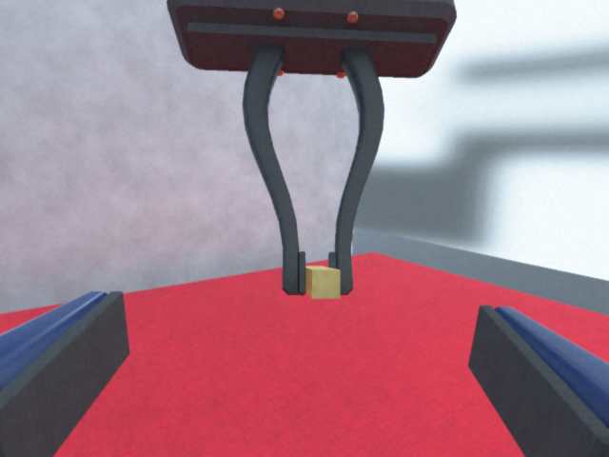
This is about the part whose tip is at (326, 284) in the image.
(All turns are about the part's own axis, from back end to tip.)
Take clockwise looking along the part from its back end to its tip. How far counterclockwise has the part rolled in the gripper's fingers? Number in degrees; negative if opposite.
0
